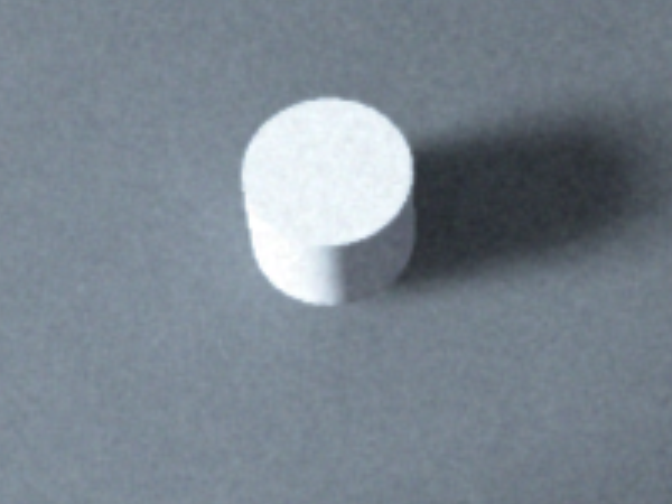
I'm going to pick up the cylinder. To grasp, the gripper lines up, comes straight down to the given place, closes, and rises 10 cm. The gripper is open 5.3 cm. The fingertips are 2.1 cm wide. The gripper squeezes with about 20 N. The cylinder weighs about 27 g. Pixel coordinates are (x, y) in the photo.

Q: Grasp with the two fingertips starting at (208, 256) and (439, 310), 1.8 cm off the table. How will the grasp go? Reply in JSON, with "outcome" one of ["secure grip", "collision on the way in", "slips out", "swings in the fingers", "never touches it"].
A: {"outcome": "slips out"}
